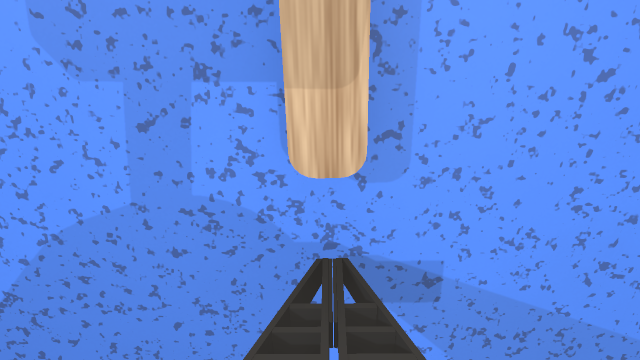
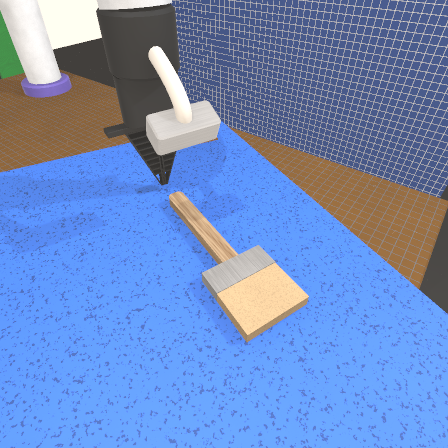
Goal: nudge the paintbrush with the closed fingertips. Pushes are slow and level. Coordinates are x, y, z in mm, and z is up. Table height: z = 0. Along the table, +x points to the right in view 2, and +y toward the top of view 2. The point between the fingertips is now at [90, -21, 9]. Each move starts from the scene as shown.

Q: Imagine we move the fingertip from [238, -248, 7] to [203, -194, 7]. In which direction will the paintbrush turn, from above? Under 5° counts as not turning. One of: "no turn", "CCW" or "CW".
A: no turn

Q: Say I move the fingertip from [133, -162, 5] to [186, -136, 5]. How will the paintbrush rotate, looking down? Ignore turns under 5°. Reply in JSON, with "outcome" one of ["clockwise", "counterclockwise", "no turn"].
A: {"outcome": "clockwise"}

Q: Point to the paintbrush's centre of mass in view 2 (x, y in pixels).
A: [231, 263]

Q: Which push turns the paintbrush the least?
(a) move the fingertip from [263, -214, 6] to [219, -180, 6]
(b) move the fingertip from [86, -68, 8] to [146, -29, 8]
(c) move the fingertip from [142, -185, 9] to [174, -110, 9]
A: (a)

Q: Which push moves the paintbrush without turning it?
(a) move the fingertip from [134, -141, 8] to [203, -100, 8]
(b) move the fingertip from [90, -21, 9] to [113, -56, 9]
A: (b)

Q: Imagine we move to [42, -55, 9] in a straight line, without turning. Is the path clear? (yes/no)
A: yes

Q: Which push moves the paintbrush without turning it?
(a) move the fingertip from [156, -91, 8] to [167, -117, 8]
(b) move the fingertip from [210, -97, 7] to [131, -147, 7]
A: (a)

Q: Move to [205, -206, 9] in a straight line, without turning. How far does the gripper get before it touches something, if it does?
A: About 25 mm

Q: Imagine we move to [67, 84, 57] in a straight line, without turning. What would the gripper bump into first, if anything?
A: Nothing

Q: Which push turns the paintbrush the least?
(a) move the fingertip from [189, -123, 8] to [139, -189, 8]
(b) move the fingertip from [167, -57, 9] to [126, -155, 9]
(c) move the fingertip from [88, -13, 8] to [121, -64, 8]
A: (c)

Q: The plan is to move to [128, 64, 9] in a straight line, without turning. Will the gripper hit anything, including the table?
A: No.
